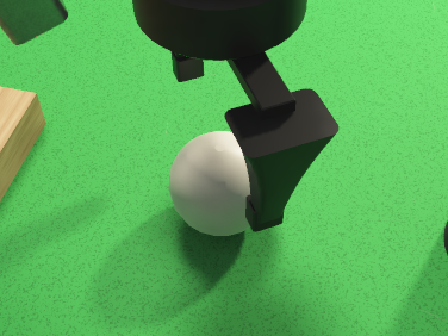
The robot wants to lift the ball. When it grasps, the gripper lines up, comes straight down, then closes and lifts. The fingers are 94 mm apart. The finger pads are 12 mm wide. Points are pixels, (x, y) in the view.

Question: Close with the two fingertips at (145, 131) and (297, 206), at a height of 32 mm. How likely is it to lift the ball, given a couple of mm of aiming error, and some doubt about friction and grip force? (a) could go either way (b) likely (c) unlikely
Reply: b
